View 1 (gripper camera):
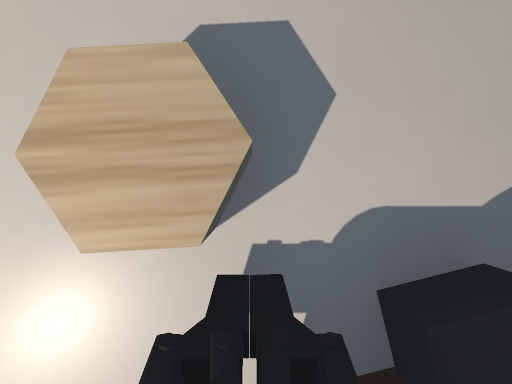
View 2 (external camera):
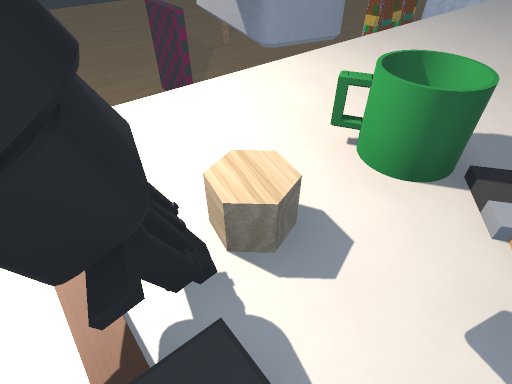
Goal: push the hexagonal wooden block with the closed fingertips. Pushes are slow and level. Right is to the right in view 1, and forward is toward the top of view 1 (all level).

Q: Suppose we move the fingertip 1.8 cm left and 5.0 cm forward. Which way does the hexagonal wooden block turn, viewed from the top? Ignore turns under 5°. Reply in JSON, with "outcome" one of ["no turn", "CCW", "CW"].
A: {"outcome": "CCW"}
